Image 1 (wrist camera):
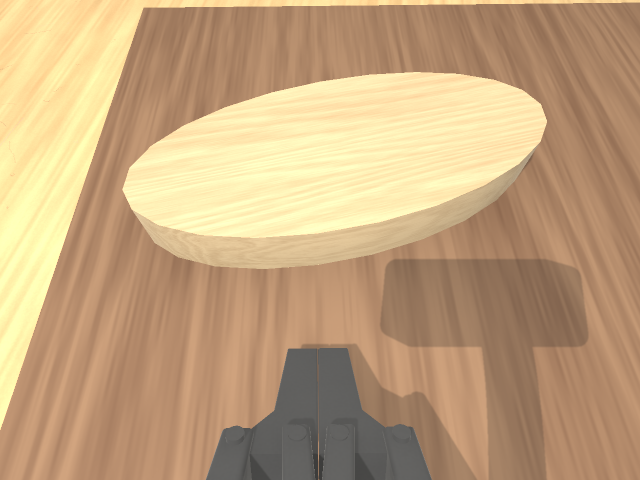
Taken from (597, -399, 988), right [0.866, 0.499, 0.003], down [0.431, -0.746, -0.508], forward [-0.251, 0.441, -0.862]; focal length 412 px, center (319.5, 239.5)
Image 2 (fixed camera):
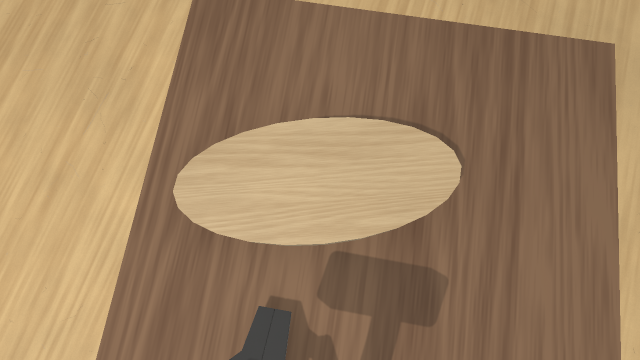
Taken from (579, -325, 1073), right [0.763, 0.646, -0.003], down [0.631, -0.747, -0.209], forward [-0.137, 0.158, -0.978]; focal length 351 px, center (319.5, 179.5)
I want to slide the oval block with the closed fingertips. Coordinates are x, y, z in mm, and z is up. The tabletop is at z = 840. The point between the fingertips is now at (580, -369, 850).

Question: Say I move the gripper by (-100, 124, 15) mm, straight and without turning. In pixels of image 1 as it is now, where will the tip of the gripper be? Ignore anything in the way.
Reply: (268, 31)

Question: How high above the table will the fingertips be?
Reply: 25 mm

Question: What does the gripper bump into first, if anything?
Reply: The oval block

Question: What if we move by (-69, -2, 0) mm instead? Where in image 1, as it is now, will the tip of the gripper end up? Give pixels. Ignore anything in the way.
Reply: (155, 270)

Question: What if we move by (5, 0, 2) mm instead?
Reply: (332, 365)

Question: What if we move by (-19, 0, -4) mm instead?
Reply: (270, 334)
